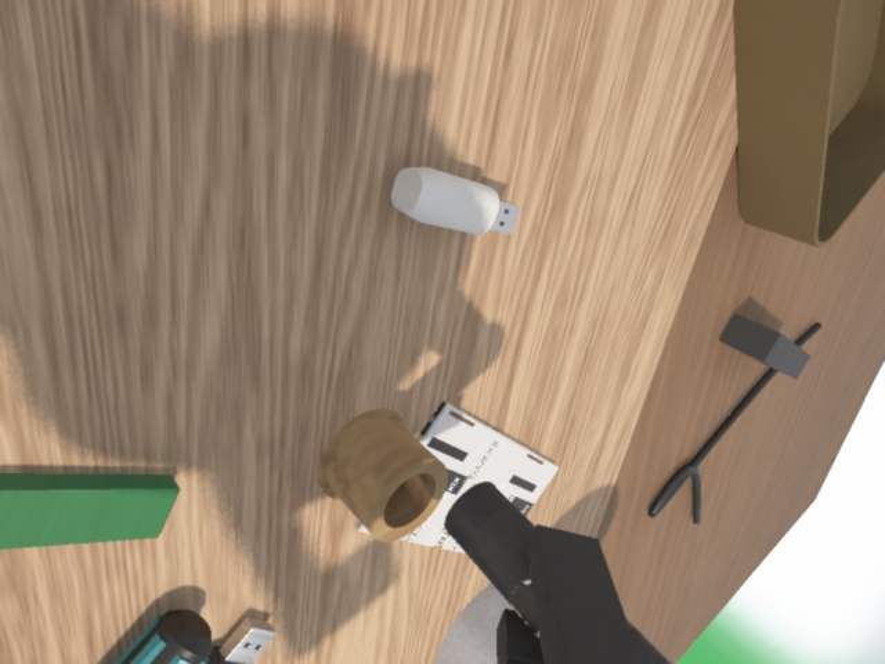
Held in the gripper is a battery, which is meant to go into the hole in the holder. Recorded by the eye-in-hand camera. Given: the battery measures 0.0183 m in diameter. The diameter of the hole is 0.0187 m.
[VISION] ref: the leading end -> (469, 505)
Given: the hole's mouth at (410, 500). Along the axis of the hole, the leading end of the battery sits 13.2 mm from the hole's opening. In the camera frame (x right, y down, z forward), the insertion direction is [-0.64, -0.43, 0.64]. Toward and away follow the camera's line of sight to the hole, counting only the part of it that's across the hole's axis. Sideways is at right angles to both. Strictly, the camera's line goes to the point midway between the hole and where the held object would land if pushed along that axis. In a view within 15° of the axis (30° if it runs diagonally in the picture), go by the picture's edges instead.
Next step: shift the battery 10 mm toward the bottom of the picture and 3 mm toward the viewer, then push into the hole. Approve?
No. Tilt the battery's rear end 4 deg toward the top of the picture and 4 deg toward the viewer, pivoting on its leading end. Then make that move, and guide it straight in.

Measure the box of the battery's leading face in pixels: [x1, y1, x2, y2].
[443, 480, 493, 531]

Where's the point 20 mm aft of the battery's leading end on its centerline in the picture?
(518, 558)

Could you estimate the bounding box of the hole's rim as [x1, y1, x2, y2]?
[383, 473, 435, 527]

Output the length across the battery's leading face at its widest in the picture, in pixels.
66 px

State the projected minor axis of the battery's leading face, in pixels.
28 px

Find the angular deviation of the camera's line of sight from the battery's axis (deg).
66 deg

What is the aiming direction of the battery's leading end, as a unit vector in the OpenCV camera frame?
[-0.61, -0.52, 0.60]

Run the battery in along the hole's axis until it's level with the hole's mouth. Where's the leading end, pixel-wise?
(439, 478)

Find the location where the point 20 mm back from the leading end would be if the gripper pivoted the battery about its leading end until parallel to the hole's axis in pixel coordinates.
(520, 553)
